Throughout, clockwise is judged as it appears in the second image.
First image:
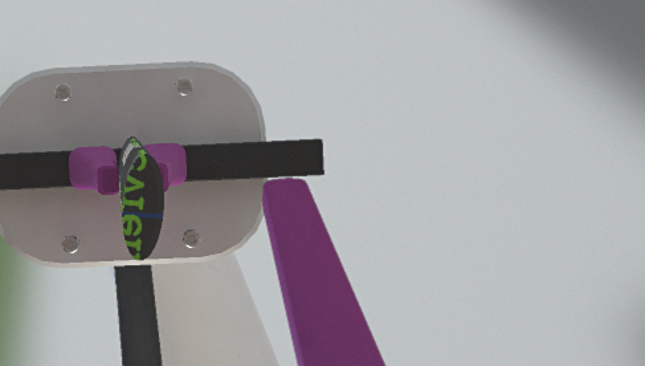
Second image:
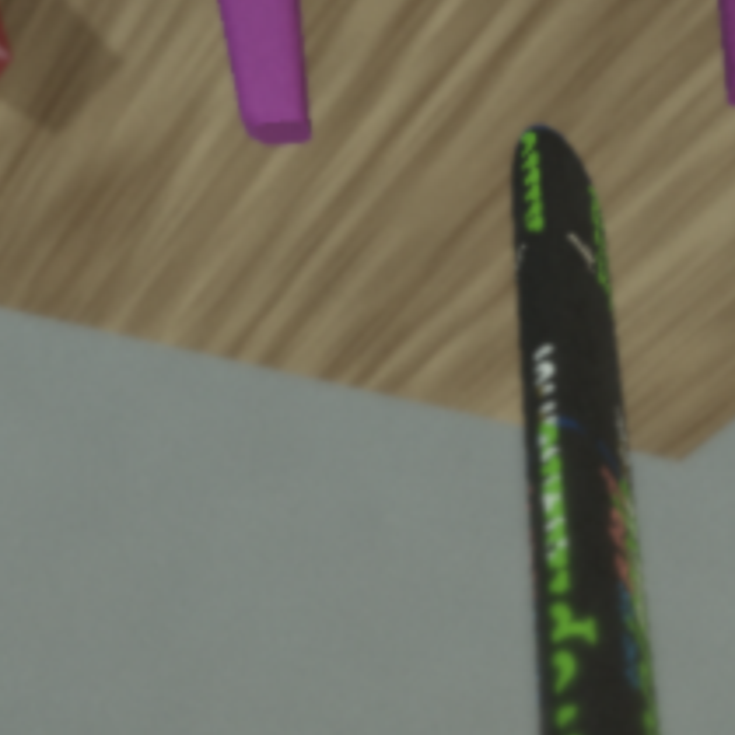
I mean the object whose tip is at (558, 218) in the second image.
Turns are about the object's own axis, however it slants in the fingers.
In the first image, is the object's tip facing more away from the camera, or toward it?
Toward

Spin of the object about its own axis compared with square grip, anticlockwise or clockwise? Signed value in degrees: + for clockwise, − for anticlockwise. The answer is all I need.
-6

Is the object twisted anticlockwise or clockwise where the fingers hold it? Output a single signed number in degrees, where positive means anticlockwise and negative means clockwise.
6
